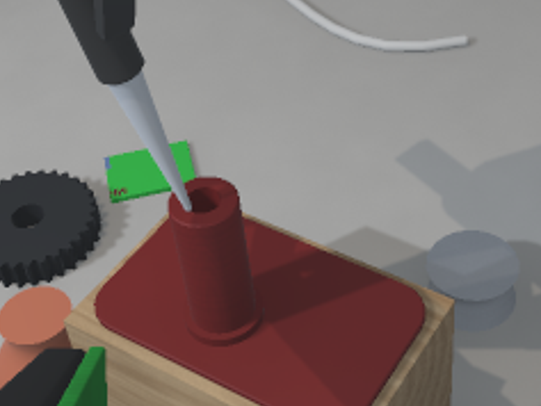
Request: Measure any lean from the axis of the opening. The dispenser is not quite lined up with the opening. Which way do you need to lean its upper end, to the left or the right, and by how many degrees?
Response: To the right, 12°

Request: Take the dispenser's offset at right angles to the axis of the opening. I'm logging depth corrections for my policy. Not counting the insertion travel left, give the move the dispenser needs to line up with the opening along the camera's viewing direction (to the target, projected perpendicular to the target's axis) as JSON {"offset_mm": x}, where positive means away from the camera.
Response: {"offset_mm": 2.3}

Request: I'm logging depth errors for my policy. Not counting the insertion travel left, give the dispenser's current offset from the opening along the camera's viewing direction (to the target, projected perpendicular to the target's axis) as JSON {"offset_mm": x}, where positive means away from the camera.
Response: {"offset_mm": -2.3}

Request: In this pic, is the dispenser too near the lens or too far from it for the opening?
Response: Too near

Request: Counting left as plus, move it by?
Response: -3.7 mm

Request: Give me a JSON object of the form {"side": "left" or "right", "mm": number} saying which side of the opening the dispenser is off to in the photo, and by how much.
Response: {"side": "left", "mm": 3.7}

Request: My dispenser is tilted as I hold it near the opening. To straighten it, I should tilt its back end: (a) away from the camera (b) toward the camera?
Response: b

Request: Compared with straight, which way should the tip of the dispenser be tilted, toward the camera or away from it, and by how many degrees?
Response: Away from the camera, 10°
